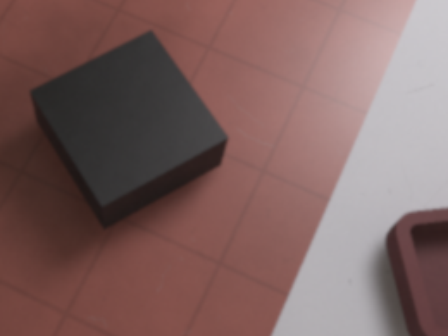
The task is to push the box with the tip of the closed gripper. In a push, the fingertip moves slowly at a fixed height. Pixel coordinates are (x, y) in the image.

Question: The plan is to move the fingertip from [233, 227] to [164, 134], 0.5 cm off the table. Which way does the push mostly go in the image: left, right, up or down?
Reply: up

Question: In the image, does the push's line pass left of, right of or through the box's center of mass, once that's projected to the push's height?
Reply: Right of it

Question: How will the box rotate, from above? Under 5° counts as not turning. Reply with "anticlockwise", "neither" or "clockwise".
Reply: anticlockwise
